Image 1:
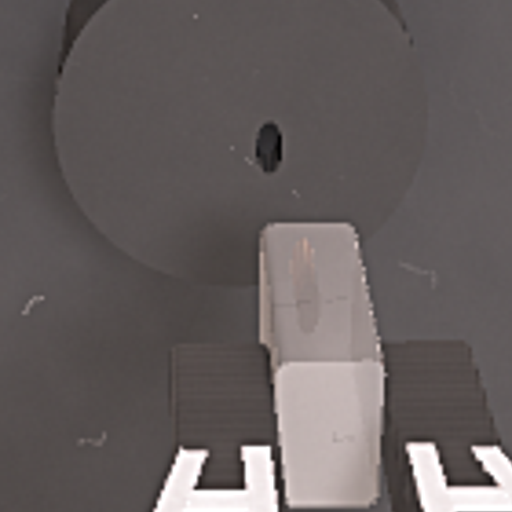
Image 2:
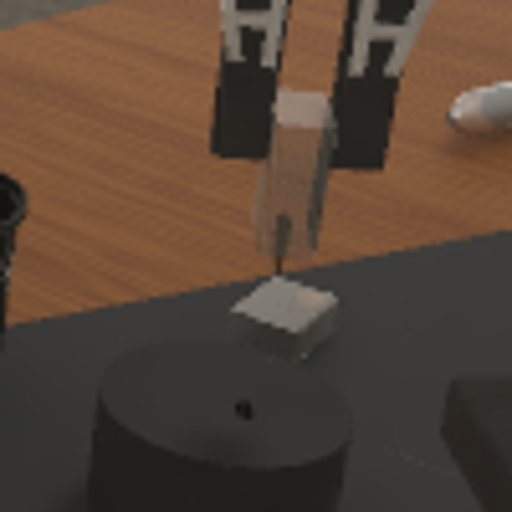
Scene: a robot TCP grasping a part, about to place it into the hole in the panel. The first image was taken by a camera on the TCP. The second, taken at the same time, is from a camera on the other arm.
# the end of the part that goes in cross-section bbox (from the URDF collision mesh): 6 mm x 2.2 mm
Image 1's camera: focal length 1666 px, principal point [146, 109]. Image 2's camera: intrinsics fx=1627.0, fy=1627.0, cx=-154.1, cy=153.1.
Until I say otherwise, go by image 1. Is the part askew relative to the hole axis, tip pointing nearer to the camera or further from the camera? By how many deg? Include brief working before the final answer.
If it were straight, the part would be seen about 30° from end-on
It's seen about 33° from end-on
Its back end leans 33 - 30 = 3° further from the camera, so its tip points nearer to the camera
=> 3 deg nearer

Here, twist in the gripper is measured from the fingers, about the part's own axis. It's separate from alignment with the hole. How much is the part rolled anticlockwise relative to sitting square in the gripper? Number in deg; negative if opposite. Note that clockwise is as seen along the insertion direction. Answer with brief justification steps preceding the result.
Across its tip, its midline runs from [290, 262] to [312, 262]
Square in the fingers, that would run from [290, 262] to [312, 262]
So it's rolled about 0°
=> 0
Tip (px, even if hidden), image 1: [301, 262]
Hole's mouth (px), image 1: [269, 148]
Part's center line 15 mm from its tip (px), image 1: [314, 347]
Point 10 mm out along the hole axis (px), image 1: [275, 187]
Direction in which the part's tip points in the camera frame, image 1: [0.00, -0.45, 0.89]
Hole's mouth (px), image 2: [245, 410]
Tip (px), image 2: [276, 265]
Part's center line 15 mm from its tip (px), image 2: [290, 183]
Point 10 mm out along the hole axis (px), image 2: [253, 359]
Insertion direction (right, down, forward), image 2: [-0.05, 0.93, 0.37]
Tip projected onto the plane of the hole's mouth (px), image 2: [254, 409]
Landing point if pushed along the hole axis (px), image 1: [282, 143]
